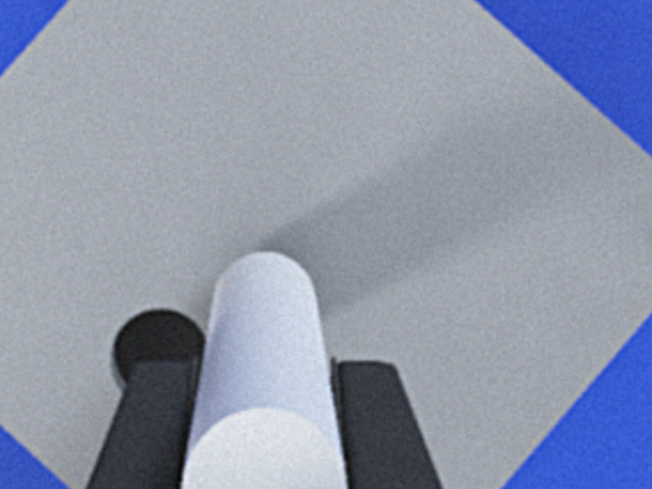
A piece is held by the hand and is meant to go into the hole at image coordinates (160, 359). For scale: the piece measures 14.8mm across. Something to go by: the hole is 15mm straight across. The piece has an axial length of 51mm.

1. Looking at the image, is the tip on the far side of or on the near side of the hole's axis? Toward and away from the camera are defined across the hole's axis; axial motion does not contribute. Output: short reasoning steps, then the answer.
Tip at (264, 303), hole at (160, 359)
Gap along the axis ≈ 4.9 mm
Pushed straight in, it lands at (264, 293)
Its miss has a component of 81.8 px to the near side
Scale that way ≈ 6.81 px/mm
Offset = 81.8 / 6.81 = 12.0 mm
Answer: near side

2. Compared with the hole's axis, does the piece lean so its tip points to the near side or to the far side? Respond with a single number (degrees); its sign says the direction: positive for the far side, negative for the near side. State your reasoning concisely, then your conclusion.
If it were straight, the piece would be seen about 18° from end-on
It's seen about 18° from end-on
Its tail end leans 18 - 18 = 0°
Answer: 0

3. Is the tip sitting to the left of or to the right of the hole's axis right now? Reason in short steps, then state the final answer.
Tip at (264, 303), hole at (160, 359)
Gap along the axis ≈ 4.9 mm
Pushed straight in, it lands at (264, 293)
Its miss has a component of 92.8 px right
Scale that way ≈ 6.7 px/mm
Offset = 92.8 / 6.7 = 13.9 mm
Answer: right
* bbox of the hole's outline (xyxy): [110, 308, 210, 410]
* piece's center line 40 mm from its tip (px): (264, 435)
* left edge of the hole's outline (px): (110, 351)
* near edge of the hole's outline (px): (168, 308)
